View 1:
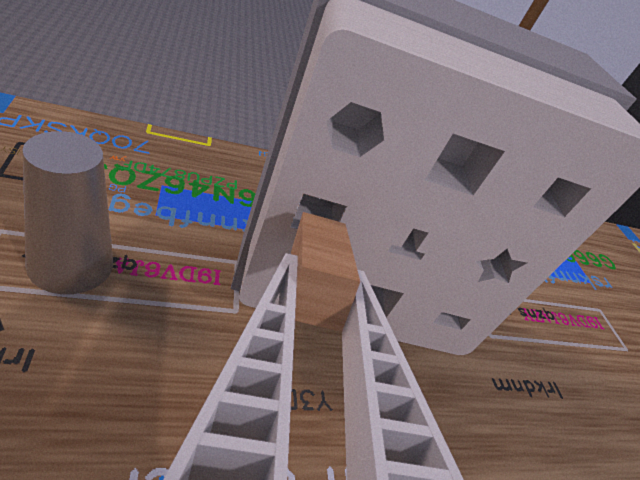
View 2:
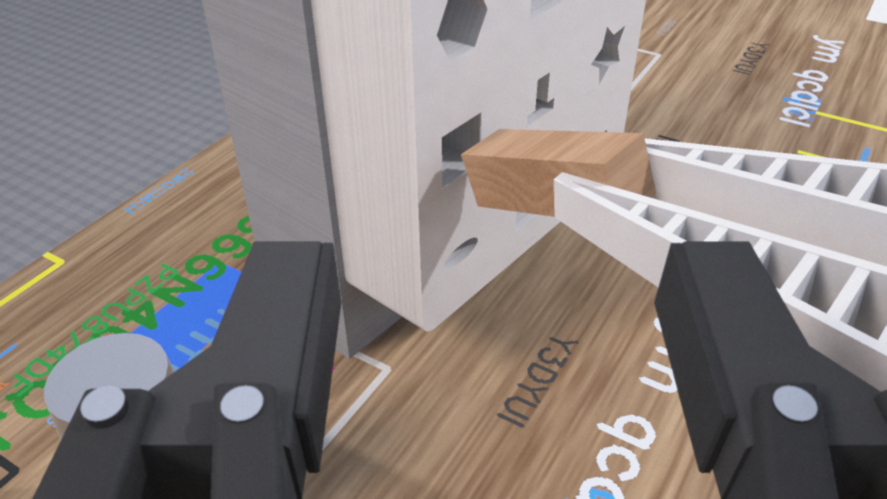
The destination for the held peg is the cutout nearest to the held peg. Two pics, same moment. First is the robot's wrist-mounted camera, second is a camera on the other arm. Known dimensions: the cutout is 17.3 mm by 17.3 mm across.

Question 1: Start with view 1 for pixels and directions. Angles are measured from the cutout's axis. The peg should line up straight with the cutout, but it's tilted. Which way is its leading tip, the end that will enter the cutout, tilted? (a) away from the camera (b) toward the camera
a

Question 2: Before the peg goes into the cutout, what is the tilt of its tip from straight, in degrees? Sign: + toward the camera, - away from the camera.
-22°

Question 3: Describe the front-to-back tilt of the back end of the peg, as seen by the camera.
Leaning toward the camera

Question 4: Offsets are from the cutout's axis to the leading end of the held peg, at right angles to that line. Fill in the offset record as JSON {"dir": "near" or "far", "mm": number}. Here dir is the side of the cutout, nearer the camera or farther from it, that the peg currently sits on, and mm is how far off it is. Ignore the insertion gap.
{"dir": "far", "mm": 2.8}

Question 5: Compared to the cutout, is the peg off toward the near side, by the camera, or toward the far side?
Toward the far side, 2.8 mm.

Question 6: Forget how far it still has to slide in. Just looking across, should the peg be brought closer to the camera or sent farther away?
closer

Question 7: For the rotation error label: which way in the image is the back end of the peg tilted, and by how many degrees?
Right, 3°

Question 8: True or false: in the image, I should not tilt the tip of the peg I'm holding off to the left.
True
